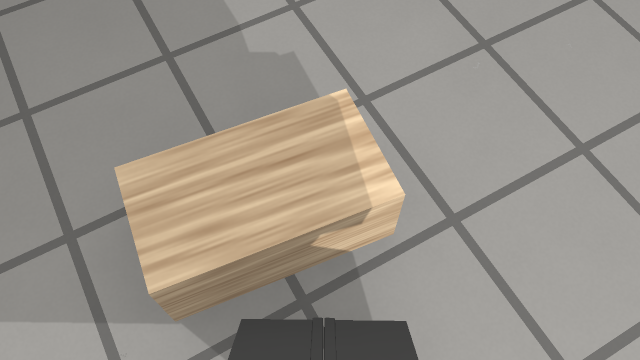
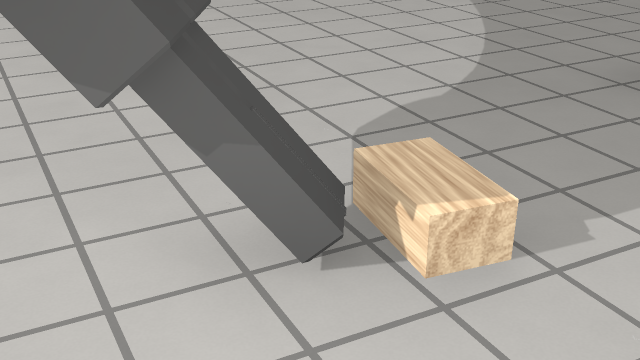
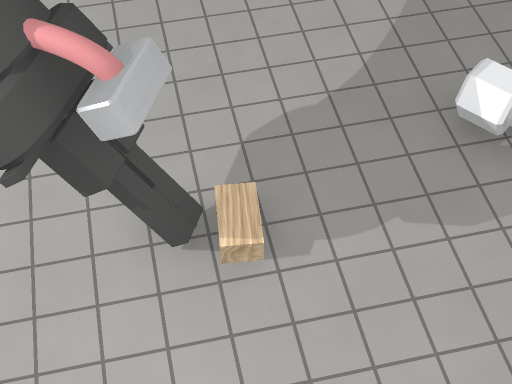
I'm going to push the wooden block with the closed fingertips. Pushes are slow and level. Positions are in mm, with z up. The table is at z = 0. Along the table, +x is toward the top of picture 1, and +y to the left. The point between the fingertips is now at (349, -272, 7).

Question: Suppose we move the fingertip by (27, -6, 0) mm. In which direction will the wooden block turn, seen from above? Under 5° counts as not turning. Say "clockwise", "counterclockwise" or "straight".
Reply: counterclockwise

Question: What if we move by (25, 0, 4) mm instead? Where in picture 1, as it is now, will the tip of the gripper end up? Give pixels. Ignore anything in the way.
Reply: (323, 215)
